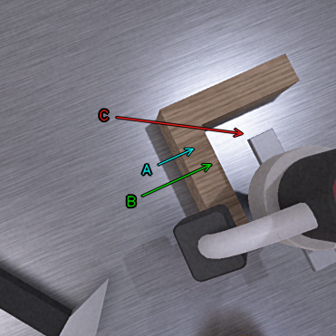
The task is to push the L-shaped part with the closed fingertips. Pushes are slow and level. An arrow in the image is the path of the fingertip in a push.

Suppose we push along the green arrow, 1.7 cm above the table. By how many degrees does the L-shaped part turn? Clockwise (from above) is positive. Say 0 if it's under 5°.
-7

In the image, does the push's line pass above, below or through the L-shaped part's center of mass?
Below it

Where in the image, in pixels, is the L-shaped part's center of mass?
(216, 136)

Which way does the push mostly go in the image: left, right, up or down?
right
